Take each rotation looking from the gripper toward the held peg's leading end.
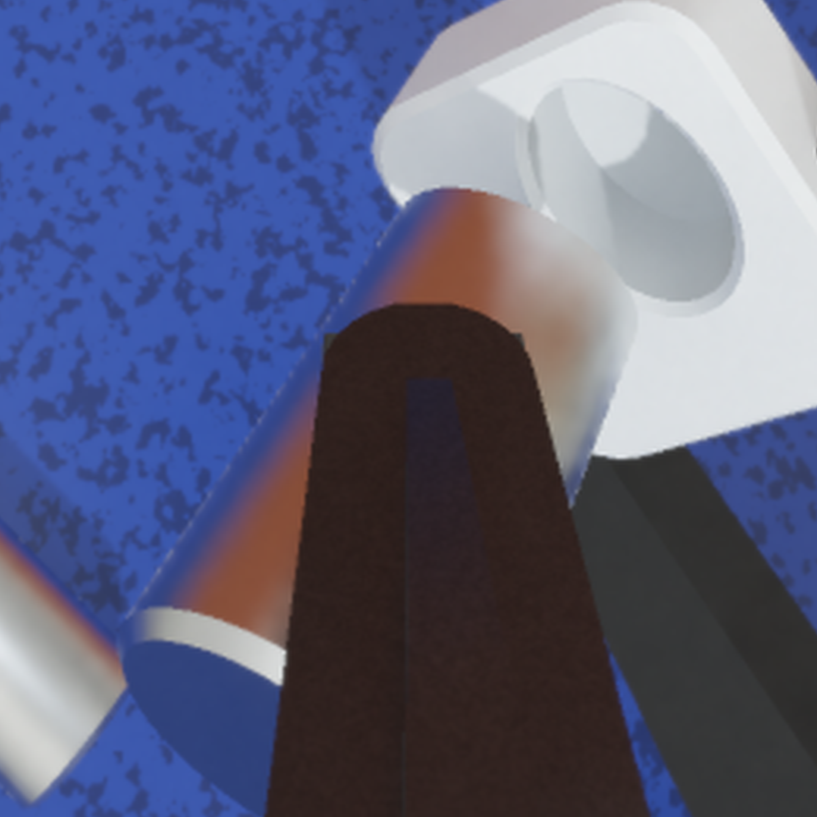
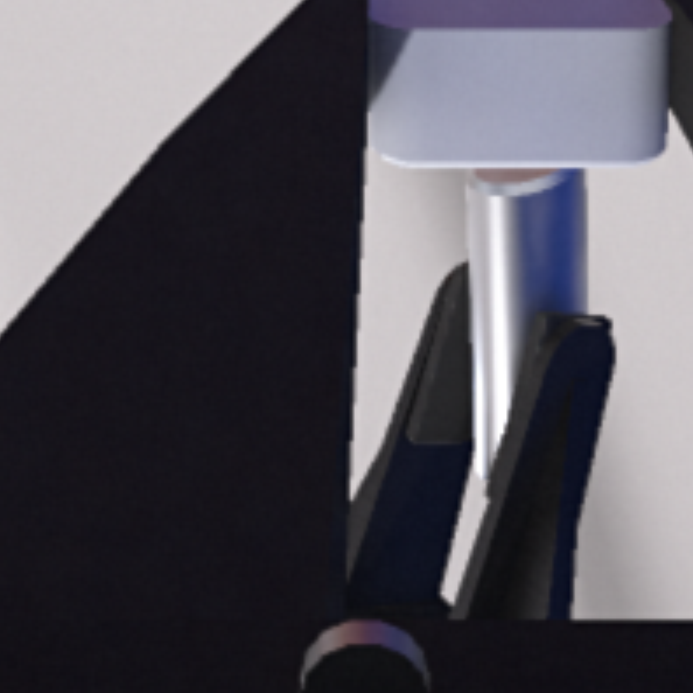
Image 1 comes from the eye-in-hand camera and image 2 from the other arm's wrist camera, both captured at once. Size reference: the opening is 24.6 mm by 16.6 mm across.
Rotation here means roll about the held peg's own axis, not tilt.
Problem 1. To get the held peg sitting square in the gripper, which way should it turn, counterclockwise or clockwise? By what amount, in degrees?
16° counterclockwise
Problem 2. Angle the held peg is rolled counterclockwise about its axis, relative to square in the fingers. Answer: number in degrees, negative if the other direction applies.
-16
